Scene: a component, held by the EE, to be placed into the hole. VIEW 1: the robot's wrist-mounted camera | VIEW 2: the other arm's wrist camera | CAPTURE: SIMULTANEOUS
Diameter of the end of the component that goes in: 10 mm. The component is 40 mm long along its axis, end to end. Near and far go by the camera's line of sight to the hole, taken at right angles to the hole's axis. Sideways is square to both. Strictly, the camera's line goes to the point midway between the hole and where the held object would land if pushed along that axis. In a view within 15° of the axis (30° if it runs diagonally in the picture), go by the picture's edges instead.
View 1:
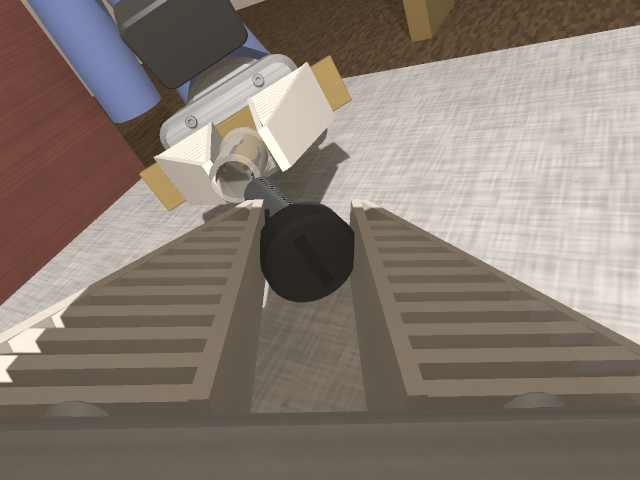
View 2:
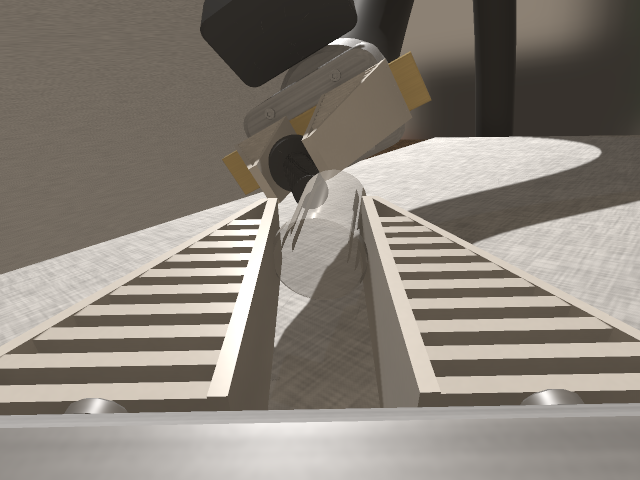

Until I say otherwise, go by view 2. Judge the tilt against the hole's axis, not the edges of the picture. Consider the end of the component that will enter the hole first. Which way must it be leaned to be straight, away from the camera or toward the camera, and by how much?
Away from the camera, 14°

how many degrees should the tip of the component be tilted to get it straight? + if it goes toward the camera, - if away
-14°

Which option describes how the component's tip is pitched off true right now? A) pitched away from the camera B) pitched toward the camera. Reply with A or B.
B

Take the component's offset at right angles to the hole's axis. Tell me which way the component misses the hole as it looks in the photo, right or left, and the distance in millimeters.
Left, 6.2 millimeters

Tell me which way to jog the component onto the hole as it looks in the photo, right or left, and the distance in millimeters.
Right, 6.2 millimeters

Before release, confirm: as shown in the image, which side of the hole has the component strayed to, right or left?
Left

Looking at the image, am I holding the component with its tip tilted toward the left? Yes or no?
No

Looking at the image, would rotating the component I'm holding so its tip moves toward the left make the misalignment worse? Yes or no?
No

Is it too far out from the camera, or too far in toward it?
Too far out from the camera, 6.2 mm.
